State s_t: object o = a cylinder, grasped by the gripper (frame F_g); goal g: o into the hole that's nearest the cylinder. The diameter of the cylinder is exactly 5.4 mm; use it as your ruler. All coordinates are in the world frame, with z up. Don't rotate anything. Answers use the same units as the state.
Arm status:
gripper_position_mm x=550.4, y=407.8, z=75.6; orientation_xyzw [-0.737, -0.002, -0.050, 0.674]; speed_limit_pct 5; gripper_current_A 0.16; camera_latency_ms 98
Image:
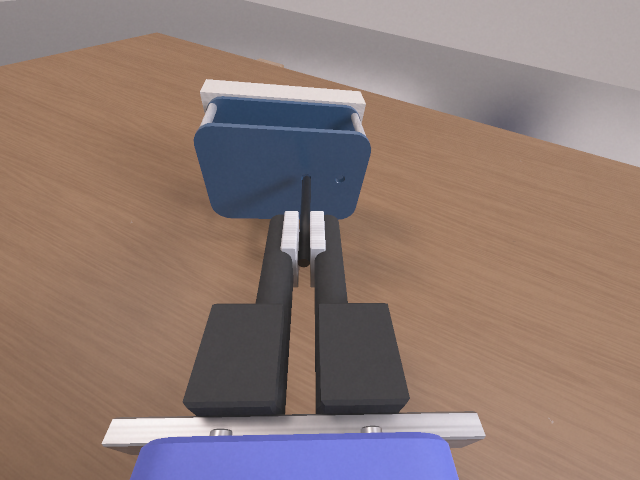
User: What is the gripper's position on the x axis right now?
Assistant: 550.4

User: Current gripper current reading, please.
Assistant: 0.16 A
